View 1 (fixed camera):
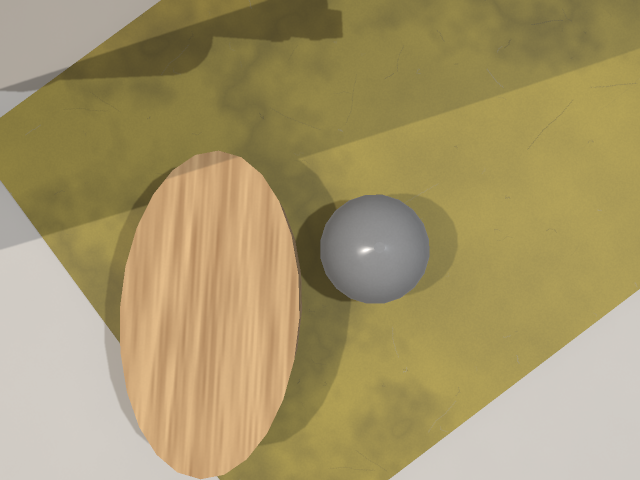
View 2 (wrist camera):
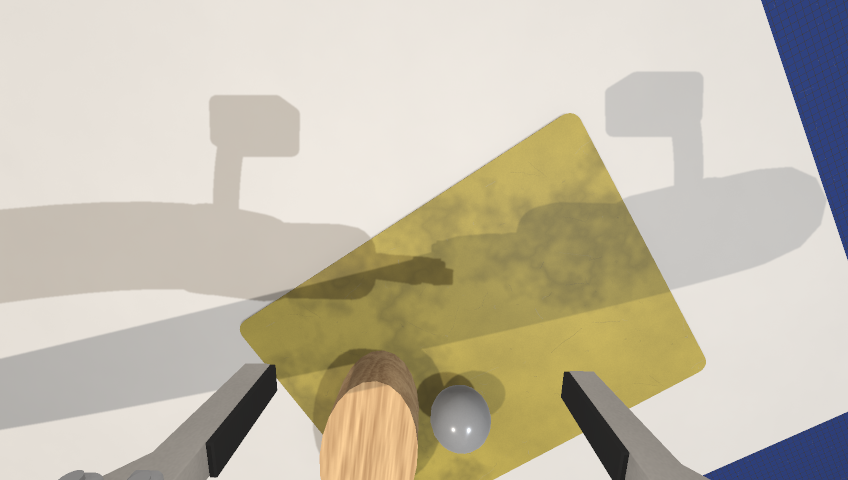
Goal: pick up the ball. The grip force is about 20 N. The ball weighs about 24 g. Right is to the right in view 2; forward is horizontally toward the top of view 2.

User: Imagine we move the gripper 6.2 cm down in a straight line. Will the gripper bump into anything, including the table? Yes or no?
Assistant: No
